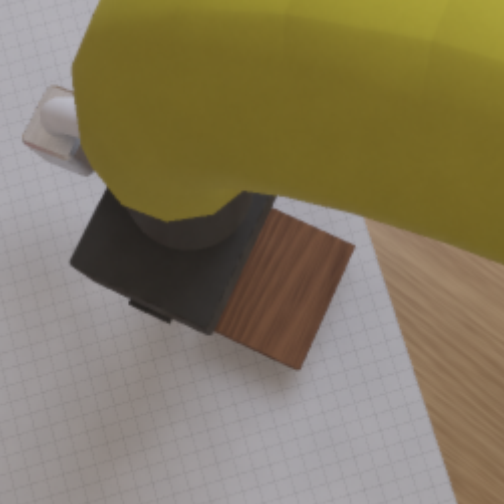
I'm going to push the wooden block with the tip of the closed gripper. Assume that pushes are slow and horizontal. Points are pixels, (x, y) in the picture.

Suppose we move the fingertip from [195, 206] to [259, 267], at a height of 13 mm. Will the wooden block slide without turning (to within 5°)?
Yes
